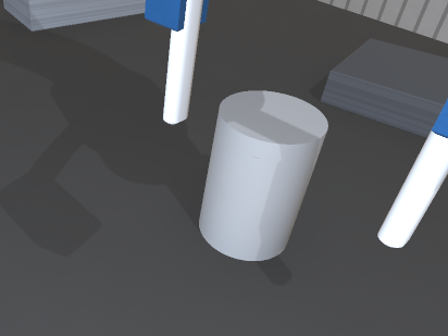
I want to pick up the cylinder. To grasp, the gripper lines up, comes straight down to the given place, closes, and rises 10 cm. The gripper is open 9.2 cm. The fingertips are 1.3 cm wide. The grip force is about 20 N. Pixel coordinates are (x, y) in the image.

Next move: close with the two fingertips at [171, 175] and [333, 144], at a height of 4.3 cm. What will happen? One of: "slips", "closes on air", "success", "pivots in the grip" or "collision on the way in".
success
